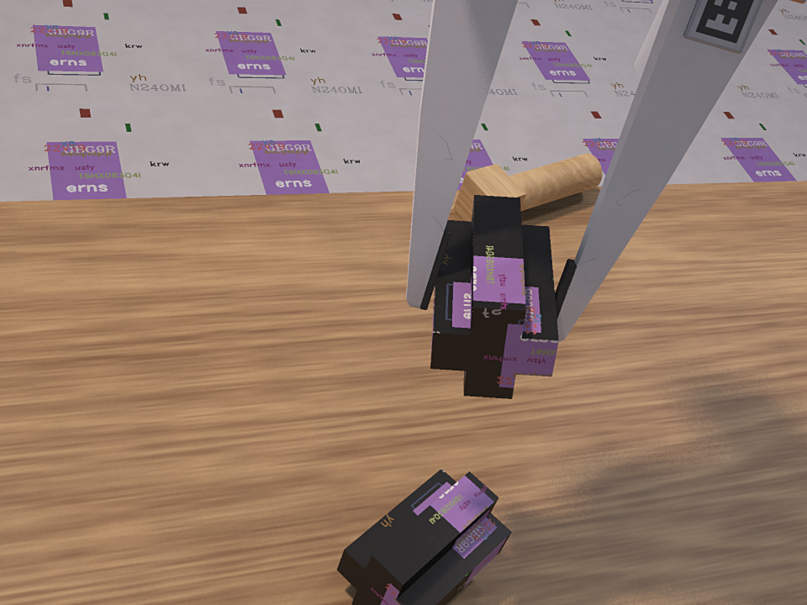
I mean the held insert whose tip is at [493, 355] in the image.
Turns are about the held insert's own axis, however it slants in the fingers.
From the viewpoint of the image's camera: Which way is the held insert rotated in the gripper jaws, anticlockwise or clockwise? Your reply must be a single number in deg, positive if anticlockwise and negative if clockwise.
13
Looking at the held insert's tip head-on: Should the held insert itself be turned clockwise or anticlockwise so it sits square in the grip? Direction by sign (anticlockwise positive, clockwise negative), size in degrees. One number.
-13
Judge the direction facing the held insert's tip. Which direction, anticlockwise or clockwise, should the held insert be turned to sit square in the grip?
Clockwise
